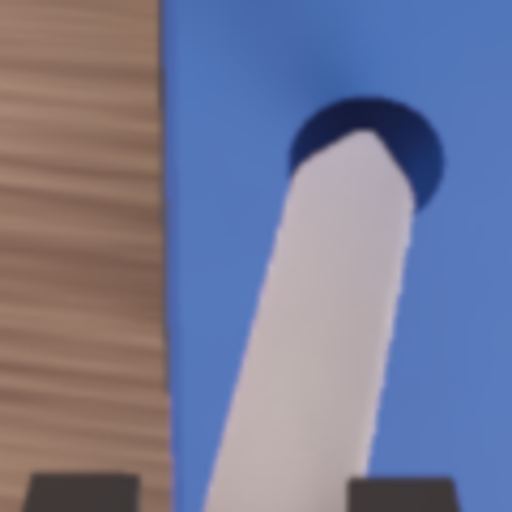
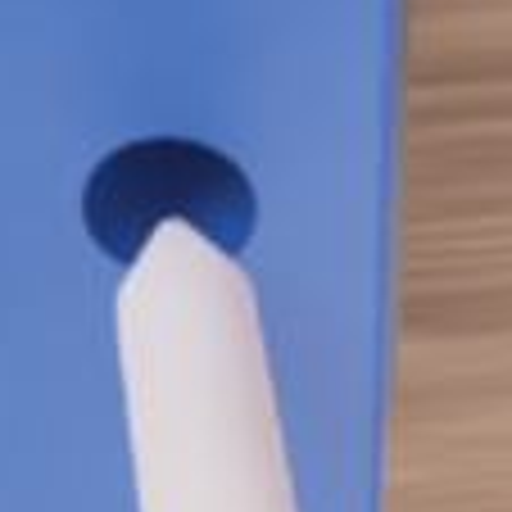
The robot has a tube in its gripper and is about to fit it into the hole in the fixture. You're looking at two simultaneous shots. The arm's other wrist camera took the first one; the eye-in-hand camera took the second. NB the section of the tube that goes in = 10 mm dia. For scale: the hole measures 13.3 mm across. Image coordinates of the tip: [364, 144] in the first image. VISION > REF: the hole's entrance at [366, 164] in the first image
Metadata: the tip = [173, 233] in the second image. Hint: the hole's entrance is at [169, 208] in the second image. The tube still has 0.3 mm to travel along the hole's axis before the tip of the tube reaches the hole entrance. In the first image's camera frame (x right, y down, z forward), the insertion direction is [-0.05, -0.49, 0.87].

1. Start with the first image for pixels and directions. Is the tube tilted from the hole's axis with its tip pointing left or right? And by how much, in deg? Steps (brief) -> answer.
Tip at [364, 144]
30 mm back along its center line: [316, 356]
If it were straight, that would be at [376, 356]
The difference has a component of 60.0 px left
At about 13.75 px/mm, that's 60.0 / 13.75 = 4.4 mm
Its tail end leans asin(4.4 / 30) = 8° that way, so its tip points right
So: 8° right
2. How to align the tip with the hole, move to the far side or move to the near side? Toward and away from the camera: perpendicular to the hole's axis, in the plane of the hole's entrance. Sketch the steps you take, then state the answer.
The first image: tip at [364, 144], hole at [366, 164]
The second image: tip at [173, 233], hole at [169, 208]
Let g be the gap along the axis, d the offset away from the first image's camera, and s the offset to the right in the first image
s ≈ -0.1 mm
In the first image it looks -1.7 mm out along the axis: 0.52 g + 0.85 d = -1.7
In the second image it looks 1.8 mm out along the axis: 0.59 g - 0.79 d + 0.14 s = 1.8
Solving: g = 0.2 mm, d = -2.1 mm
So: Far side
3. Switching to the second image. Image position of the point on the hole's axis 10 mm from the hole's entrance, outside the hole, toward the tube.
[162, 290]
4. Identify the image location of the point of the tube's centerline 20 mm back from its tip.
[200, 400]
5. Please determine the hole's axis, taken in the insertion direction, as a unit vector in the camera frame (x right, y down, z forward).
[-0.04, -0.61, 0.79]
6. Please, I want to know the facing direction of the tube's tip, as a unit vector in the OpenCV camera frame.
[-0.18, -0.60, 0.78]
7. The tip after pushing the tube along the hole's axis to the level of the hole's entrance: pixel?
[173, 231]
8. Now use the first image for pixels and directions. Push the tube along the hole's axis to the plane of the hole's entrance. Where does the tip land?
[364, 142]
